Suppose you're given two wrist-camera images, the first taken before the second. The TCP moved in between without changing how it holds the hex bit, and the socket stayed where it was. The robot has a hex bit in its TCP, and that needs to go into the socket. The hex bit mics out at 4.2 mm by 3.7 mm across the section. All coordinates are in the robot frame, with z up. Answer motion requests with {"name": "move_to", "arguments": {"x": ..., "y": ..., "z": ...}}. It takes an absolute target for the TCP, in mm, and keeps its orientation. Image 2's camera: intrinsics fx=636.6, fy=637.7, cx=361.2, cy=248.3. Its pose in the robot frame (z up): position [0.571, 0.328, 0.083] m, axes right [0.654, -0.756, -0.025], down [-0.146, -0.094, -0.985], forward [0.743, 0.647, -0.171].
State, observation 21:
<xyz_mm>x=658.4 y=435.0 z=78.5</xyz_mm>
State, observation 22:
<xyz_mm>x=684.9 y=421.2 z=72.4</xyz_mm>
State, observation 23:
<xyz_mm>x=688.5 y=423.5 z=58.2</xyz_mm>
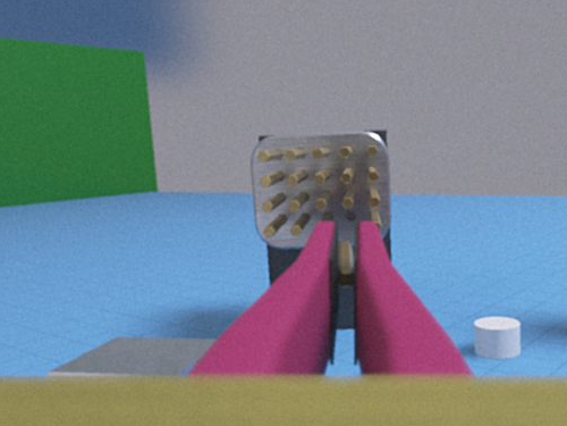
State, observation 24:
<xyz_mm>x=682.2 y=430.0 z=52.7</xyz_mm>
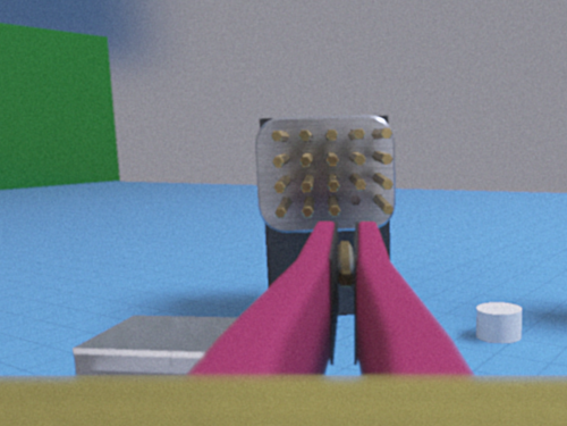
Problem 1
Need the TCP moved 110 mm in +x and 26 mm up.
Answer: {"name": "move_to", "arguments": {"x": 792.2, "y": 430.0, "z": 78.7}}
